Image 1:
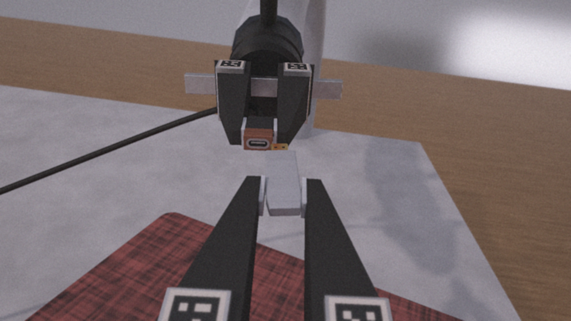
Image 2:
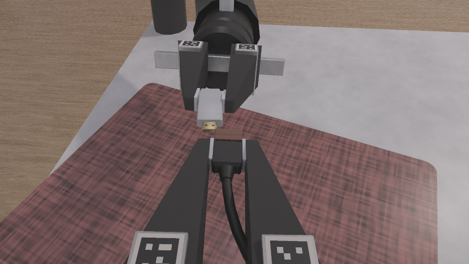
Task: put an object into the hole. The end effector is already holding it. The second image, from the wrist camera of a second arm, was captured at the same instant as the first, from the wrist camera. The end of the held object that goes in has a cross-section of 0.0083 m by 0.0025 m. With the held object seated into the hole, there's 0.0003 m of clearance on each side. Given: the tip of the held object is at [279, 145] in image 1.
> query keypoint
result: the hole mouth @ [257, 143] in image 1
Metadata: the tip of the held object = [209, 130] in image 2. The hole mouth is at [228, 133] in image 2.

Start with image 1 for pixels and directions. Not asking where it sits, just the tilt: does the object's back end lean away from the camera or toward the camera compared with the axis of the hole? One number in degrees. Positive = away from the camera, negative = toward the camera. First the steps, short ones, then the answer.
If it were straight, the object would be seen about 28° from end-on
It's seen about 36° from end-on
Its back end leans 36 - 28 = 8° away from the camera, so its leading end points toward the camera
Final answer: +8

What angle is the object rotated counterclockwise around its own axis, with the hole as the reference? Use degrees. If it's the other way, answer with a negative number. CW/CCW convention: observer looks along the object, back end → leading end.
+1

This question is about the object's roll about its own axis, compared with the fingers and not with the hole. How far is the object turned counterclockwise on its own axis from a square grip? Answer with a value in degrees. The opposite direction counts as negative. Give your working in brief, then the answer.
Across its leading end, its midline runs from [270, 145] to [287, 145]
Square in the fingers, that would run from [270, 145] to [287, 145]
So it's rolled about 0°
Final answer: 0

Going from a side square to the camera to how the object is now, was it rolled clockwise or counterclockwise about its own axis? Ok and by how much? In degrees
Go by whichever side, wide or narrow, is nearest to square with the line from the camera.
6° clockwise
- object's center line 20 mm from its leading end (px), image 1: [281, 172]
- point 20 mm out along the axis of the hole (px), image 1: [254, 165]
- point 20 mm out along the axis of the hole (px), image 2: [230, 109]
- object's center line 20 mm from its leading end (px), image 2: [210, 110]
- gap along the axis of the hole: 1.3 mm
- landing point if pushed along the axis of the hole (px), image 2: [209, 132]
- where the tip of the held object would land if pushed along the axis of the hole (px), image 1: [279, 144]

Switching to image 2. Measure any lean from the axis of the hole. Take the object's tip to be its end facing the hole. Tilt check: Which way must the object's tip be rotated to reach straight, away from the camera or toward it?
The tip must be rotated 8° away from the camera.
